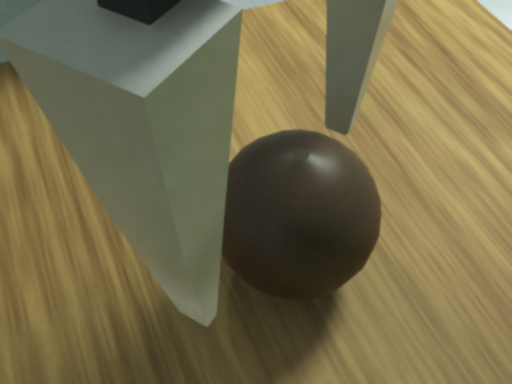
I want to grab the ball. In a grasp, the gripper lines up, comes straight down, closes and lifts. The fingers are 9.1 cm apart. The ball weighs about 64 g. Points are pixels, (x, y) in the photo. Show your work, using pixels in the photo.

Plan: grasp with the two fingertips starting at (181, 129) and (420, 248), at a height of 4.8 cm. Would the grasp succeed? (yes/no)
Way in: clear.
The fingers overlap it by 1.1 cm from their tips.
They meet a corner or a slope.
That's too steep for friction to hold.
Answer: no
